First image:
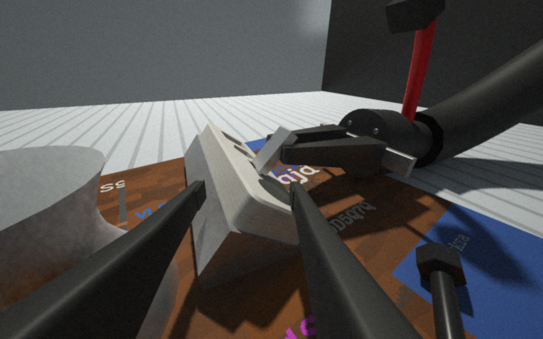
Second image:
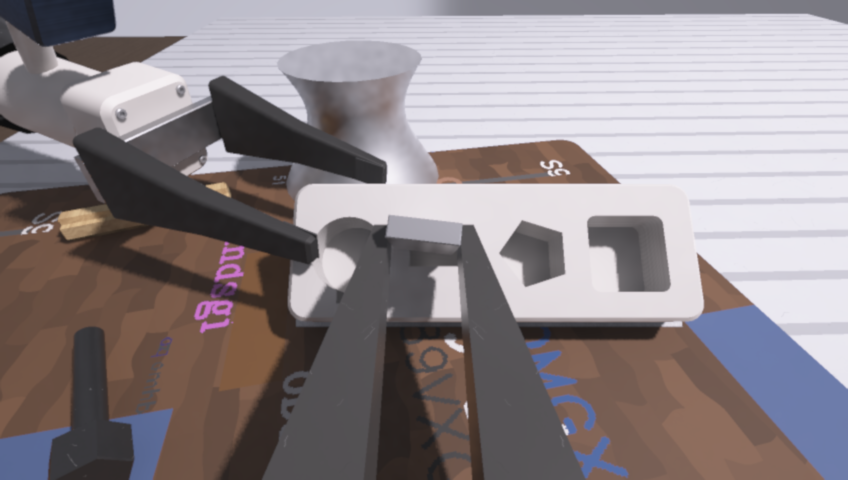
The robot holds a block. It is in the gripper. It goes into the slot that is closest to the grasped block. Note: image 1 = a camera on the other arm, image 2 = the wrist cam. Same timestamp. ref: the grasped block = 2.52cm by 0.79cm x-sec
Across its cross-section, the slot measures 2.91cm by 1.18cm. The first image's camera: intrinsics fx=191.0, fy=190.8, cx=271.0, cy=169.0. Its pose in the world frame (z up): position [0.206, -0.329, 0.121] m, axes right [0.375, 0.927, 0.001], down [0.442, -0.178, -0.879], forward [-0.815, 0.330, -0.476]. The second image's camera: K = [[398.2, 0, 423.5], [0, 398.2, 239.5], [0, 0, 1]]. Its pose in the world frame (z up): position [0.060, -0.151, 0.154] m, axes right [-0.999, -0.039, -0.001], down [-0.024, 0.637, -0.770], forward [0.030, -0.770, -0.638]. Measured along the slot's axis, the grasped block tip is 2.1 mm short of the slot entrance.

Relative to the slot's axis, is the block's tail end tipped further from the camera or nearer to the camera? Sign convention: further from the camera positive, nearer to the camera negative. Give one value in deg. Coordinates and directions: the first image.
3

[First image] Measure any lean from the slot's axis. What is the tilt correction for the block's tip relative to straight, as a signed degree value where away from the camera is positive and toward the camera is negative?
+3°

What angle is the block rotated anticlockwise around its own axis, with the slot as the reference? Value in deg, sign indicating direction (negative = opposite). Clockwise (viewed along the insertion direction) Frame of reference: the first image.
-7

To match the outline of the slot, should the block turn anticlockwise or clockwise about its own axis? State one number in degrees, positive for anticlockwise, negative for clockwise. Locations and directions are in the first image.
7

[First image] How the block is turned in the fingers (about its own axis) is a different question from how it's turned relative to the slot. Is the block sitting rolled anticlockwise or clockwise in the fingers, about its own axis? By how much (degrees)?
clockwise, 7°

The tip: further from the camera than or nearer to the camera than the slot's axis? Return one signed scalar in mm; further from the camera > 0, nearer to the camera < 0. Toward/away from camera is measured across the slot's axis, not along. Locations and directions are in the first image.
-8.7

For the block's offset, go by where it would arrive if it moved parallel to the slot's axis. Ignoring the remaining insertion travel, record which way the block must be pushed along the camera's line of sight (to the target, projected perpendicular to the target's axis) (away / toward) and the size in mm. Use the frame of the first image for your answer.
Away, 8.7 mm

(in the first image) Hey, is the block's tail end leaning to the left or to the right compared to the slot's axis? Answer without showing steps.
right

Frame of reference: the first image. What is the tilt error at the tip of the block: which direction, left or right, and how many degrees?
Left, 5°

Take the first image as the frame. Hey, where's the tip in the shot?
[258, 168]

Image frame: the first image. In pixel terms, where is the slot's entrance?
[257, 168]

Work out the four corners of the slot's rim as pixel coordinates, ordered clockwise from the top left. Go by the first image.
[247, 159], [256, 164], [268, 178], [258, 173]

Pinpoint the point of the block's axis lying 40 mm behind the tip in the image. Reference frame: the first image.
[287, 132]

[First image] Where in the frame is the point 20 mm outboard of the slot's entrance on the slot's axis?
[269, 150]

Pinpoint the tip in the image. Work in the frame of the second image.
[424, 242]

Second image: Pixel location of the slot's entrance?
[441, 253]

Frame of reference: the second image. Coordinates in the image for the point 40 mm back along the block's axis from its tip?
[424, 230]

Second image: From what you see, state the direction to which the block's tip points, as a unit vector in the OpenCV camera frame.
[0.00, 0.11, 0.99]

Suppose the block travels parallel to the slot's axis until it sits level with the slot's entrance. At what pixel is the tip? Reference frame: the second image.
[424, 243]

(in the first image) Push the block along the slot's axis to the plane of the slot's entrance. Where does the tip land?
[256, 170]
